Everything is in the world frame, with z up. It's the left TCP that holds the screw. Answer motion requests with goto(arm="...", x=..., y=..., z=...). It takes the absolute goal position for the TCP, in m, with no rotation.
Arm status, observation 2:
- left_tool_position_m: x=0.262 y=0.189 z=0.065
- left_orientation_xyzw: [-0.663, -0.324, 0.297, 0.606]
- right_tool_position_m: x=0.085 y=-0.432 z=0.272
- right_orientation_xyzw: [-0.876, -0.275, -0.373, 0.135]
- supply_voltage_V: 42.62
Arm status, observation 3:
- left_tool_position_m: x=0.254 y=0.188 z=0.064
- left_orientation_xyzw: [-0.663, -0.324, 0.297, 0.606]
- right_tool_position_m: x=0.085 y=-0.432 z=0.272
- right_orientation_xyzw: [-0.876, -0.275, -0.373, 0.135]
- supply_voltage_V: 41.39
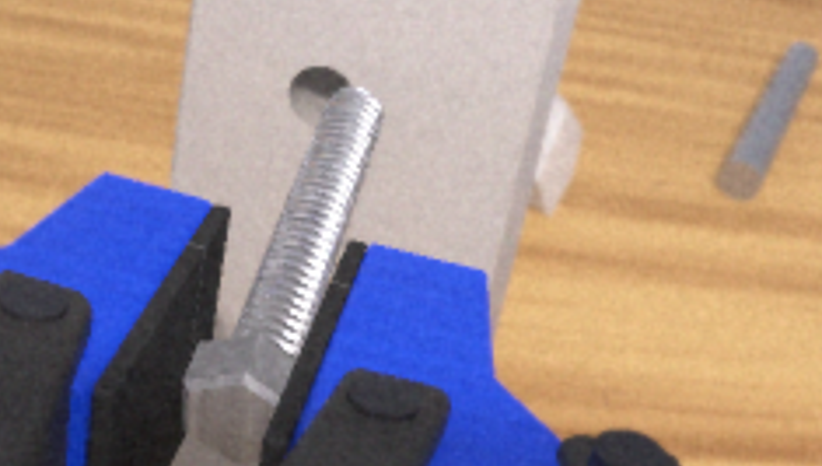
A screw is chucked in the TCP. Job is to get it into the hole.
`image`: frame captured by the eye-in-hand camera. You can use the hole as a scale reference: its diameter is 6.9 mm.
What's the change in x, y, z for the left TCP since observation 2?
x=-0.008 y=-0.001 z=-0.001
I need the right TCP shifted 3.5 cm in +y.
goto(arm="right", x=0.085, y=-0.397, z=0.272)
